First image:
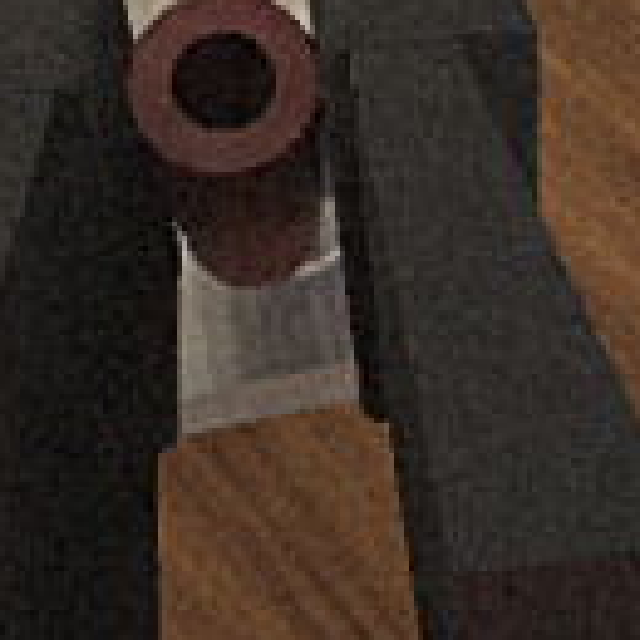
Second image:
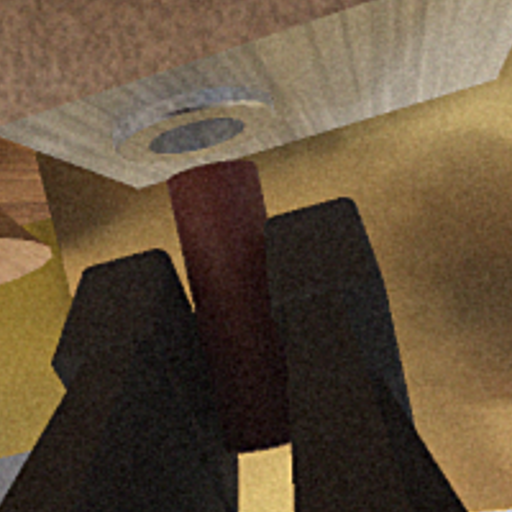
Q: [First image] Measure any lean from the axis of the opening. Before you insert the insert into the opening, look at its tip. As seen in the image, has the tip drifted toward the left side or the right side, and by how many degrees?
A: The left side, 2 degrees
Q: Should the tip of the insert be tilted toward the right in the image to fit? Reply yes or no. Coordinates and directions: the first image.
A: yes
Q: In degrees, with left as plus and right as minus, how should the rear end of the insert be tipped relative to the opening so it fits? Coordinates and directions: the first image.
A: +2°
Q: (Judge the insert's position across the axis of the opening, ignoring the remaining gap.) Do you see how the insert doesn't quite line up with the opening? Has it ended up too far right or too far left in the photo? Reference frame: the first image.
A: It's ended up too far left.
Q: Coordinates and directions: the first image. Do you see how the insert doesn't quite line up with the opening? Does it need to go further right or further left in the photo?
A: It needs to go further right.
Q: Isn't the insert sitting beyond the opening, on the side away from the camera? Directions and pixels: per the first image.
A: No
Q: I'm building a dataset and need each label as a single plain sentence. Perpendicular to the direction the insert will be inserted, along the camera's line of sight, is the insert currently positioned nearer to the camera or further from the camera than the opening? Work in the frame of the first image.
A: It is positioned nearer to the camera.
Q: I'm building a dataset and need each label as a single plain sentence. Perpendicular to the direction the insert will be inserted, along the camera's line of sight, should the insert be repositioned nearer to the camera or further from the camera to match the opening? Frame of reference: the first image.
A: It should be repositioned further from the camera.
